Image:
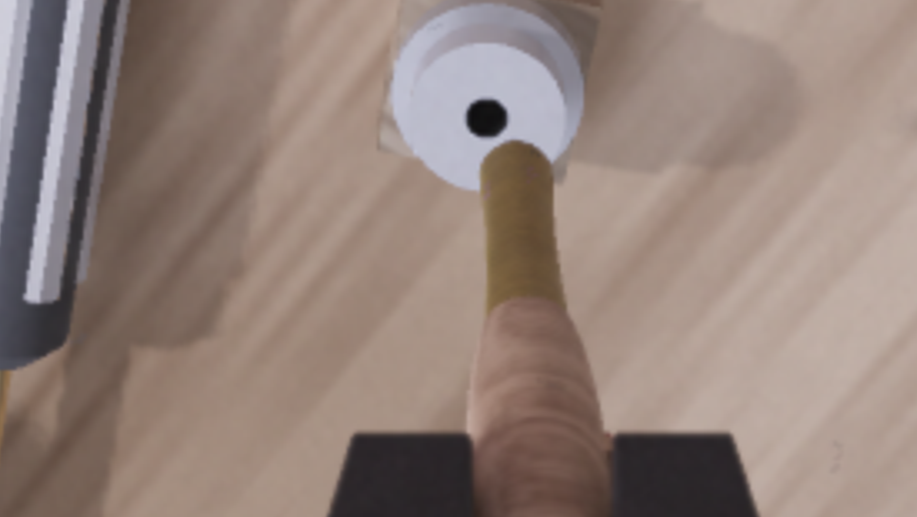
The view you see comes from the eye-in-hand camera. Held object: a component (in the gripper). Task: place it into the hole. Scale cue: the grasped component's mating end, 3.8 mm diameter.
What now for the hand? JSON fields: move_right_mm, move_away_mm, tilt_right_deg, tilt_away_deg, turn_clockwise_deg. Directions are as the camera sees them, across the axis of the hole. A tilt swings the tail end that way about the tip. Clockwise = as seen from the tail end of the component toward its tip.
{"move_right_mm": -2.8, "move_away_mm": 1.1, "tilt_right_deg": -2, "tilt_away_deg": 2, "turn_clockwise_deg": 0}
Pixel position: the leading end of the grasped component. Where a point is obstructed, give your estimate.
(514, 154)
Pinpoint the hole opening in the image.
(486, 118)
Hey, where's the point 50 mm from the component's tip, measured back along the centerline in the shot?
(531, 378)
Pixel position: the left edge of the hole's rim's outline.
(465, 117)
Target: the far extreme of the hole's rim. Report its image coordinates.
(485, 138)
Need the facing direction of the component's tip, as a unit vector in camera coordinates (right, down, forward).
[-0.03, -0.35, 0.94]
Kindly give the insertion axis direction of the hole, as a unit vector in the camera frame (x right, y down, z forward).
[0.00, -0.37, 0.93]
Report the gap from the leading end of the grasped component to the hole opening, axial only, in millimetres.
12.9 mm
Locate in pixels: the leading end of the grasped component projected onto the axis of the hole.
(484, 164)
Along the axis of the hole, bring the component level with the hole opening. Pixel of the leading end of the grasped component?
(515, 108)
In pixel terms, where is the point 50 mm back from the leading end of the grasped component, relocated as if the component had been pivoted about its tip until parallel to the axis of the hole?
(509, 394)
